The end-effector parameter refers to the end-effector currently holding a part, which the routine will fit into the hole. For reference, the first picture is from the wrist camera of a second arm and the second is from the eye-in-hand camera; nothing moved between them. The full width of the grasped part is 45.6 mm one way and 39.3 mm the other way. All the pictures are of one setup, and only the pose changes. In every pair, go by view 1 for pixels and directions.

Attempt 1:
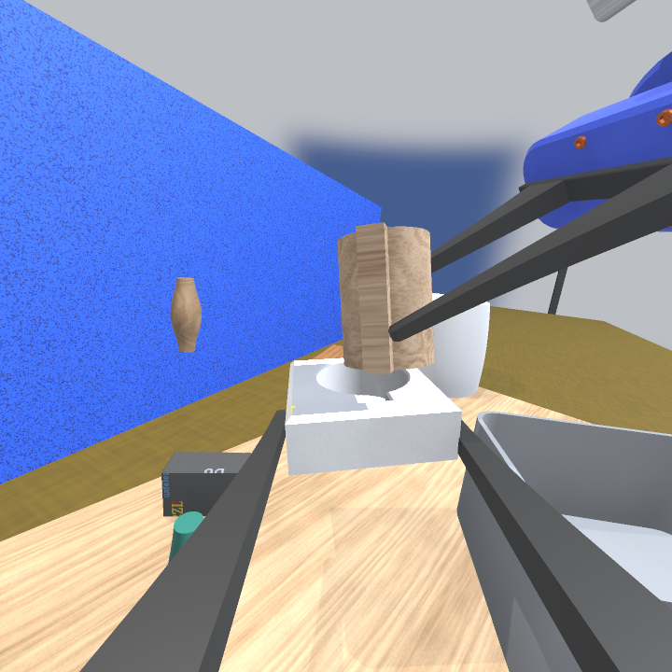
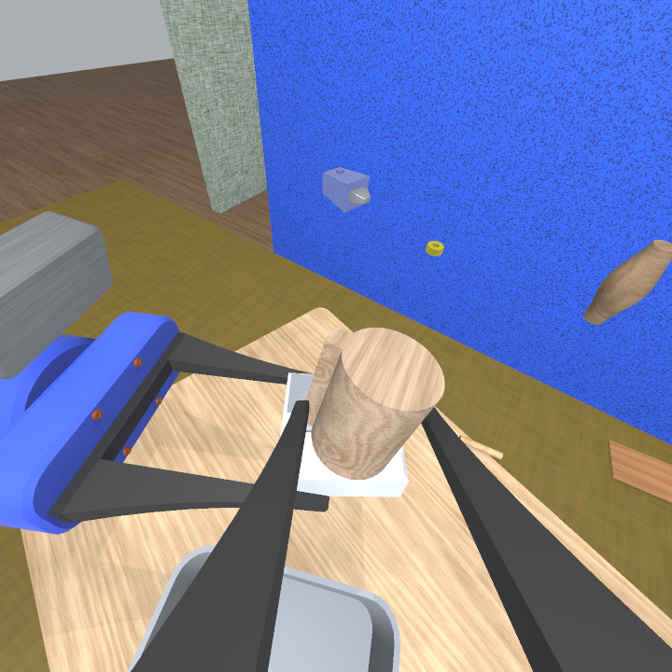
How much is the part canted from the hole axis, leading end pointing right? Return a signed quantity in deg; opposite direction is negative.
3
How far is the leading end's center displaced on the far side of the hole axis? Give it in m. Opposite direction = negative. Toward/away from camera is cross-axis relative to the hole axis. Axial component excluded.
0.0024
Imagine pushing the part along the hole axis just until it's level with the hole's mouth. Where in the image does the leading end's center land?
(387, 372)

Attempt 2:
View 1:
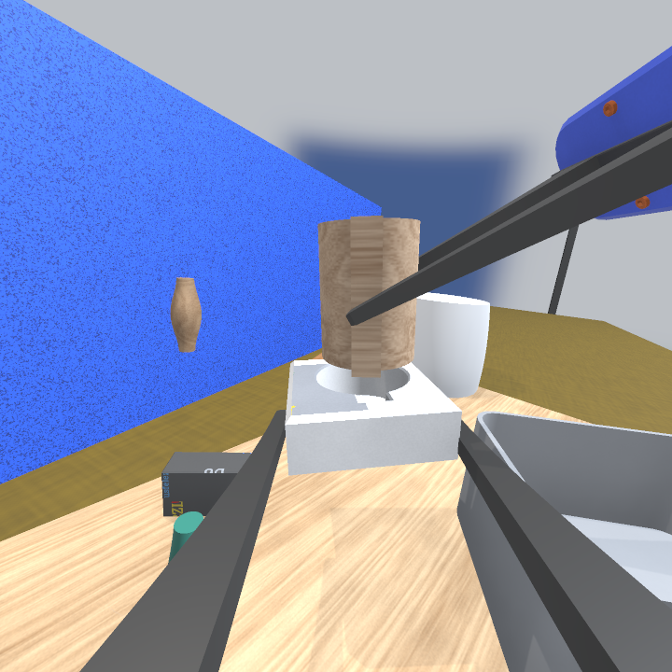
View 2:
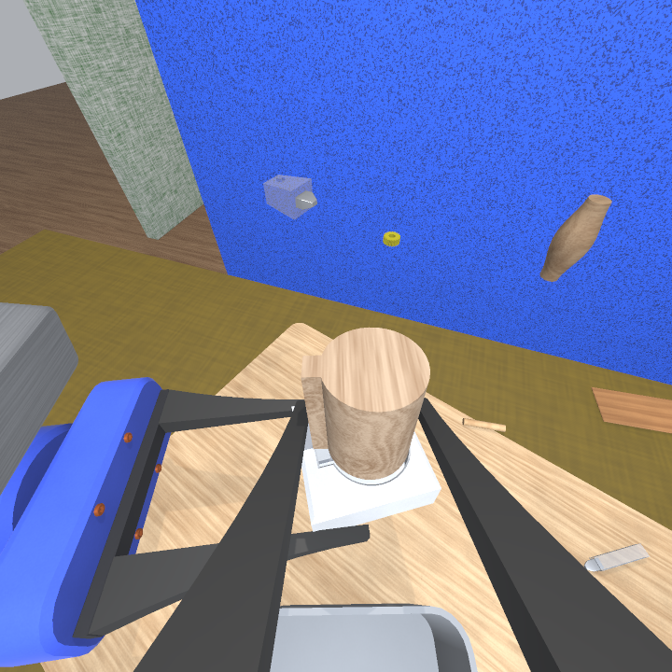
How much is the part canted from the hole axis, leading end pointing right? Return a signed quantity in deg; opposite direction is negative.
0
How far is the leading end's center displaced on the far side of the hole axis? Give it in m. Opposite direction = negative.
-0.0012
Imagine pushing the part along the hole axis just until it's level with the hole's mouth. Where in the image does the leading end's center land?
(367, 375)

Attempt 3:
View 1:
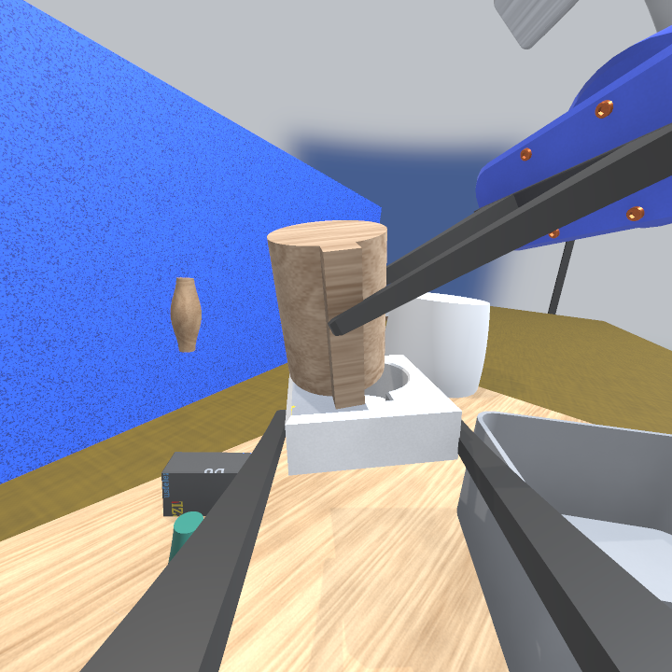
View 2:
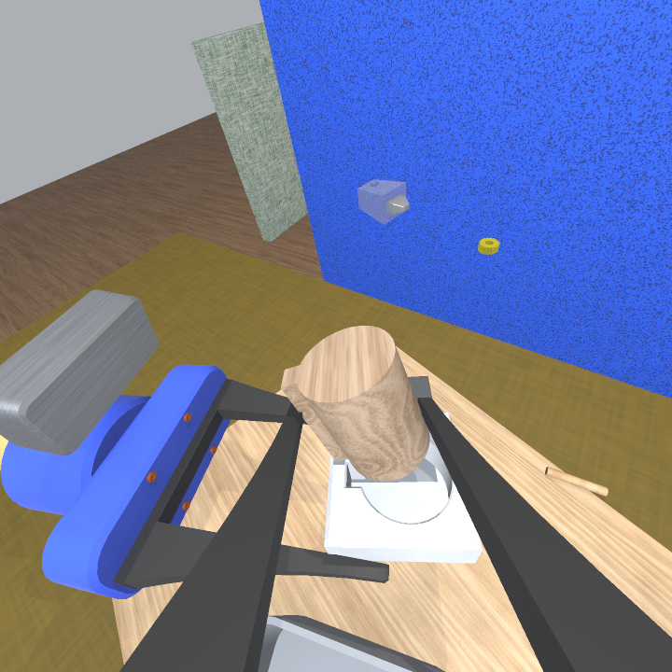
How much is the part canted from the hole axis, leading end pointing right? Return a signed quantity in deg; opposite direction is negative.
2
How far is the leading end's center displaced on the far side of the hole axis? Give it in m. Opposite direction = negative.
-0.0086
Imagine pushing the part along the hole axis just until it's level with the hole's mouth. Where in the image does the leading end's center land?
(336, 381)

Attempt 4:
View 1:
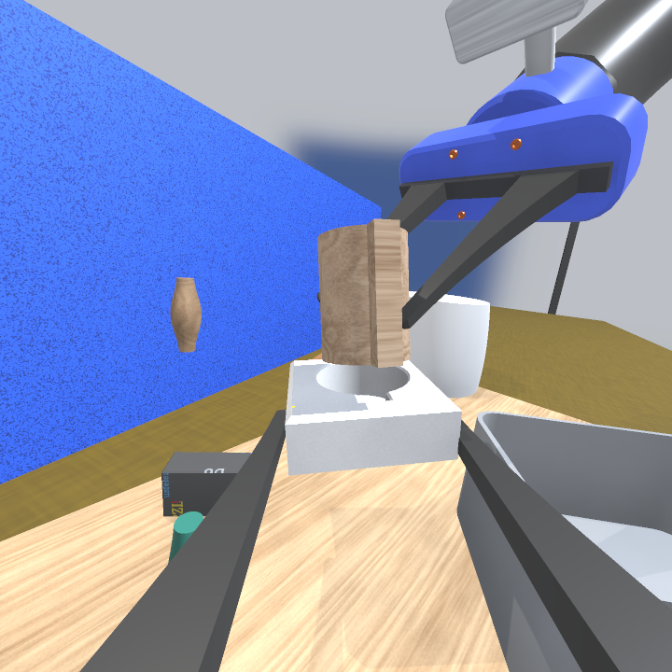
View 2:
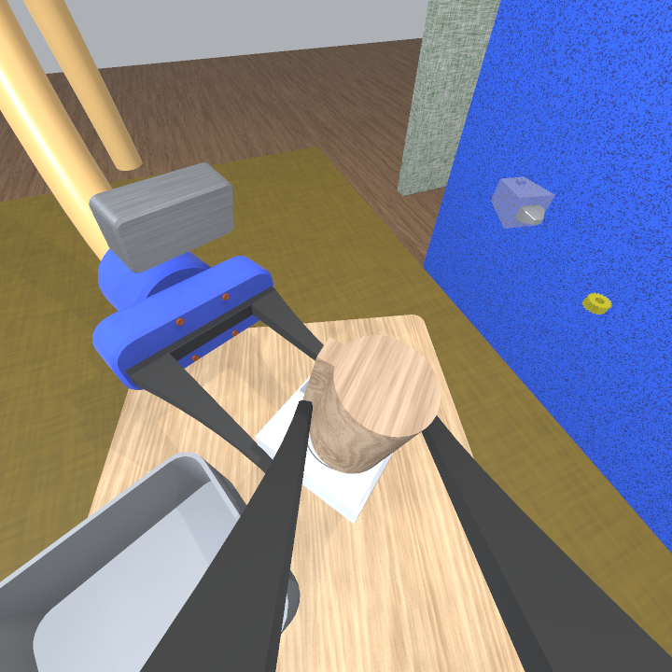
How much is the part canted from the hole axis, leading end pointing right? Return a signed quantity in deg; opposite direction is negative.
2
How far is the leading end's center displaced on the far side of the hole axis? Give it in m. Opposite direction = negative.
0.0036
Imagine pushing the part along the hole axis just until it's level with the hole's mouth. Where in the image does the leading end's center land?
(365, 371)
